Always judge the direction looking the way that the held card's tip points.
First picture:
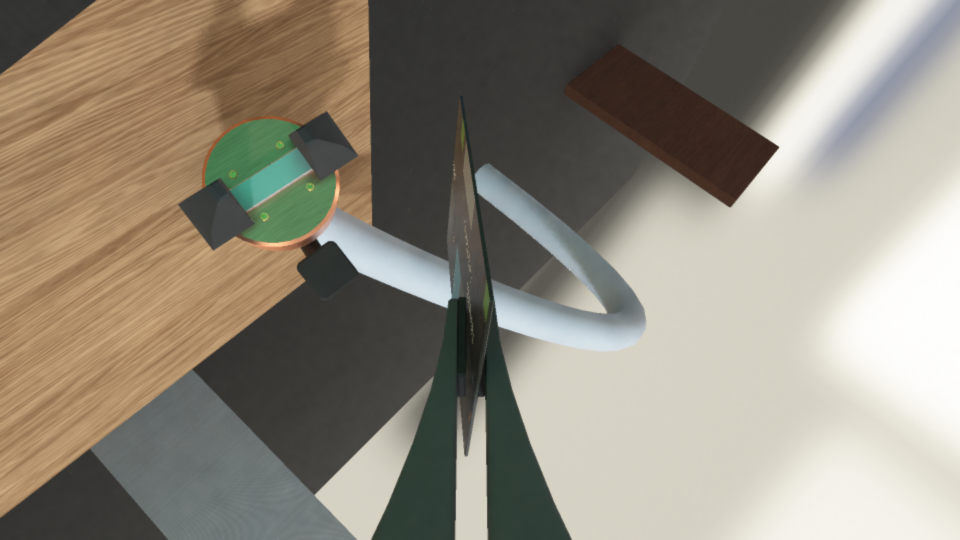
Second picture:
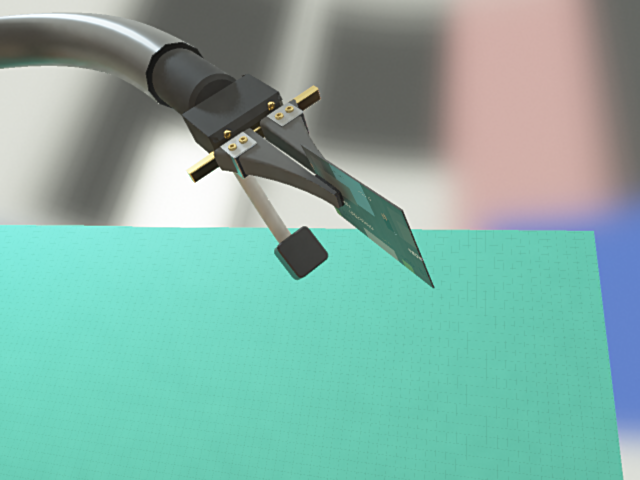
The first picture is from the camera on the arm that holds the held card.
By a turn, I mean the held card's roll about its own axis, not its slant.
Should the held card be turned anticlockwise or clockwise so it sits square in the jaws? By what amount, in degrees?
anticlockwise, 6°
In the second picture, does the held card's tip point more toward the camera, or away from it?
toward
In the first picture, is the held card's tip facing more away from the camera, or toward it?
away
